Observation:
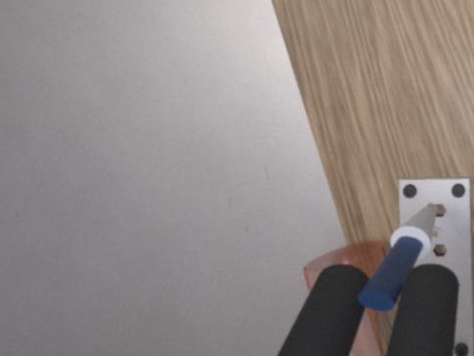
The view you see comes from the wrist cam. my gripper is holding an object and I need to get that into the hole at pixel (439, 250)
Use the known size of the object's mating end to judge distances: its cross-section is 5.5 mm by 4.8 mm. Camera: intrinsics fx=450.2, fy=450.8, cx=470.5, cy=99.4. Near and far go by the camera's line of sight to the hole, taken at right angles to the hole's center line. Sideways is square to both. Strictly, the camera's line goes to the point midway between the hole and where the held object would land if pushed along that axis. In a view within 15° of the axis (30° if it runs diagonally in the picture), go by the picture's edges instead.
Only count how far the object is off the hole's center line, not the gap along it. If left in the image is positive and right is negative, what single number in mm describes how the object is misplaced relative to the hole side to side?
+11 mm
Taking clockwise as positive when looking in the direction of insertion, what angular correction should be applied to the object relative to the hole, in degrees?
-15°
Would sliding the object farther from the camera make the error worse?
No
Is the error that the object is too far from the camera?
No
